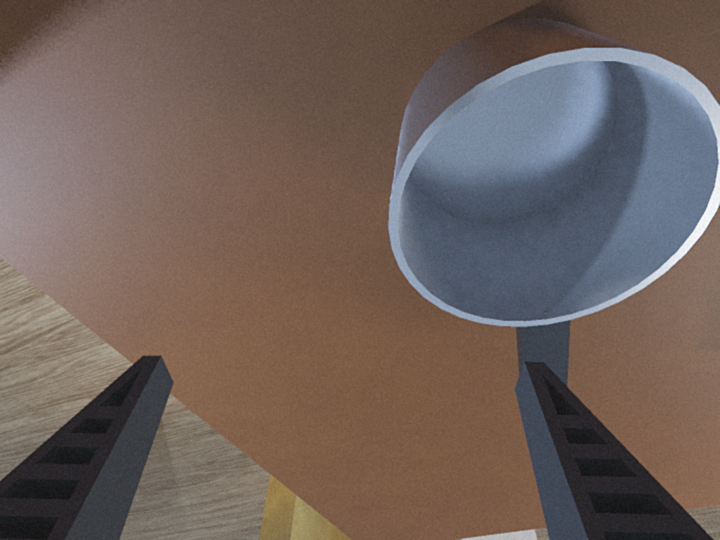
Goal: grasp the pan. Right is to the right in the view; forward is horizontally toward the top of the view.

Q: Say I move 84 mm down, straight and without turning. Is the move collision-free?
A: Yes.

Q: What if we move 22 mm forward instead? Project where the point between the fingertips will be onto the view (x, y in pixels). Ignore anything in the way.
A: [339, 314]

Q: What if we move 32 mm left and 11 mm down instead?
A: [227, 336]

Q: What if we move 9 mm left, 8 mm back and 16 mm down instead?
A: [316, 344]

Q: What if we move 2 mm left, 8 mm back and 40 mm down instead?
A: [343, 289]

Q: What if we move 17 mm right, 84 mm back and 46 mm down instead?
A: [388, 403]

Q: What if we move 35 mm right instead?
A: [477, 375]

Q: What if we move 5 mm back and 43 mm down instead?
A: [349, 276]

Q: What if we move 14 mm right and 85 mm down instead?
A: [389, 198]
